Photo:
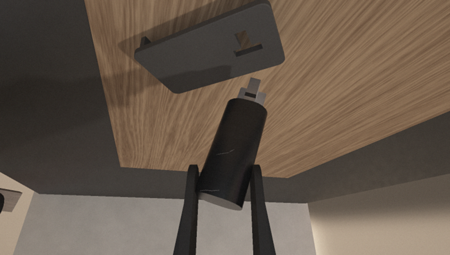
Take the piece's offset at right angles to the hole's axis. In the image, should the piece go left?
Yes

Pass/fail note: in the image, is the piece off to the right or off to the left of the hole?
Off to the right

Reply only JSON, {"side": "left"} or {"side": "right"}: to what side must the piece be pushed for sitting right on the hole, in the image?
{"side": "left"}

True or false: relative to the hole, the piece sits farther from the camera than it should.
True

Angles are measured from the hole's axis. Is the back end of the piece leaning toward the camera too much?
Yes

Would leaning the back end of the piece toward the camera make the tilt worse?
Yes

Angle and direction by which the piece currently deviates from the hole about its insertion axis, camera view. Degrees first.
23.6° clockwise

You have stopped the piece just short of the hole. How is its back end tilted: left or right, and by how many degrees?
Left, 18.2°

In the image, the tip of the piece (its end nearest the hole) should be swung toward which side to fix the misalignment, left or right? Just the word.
left
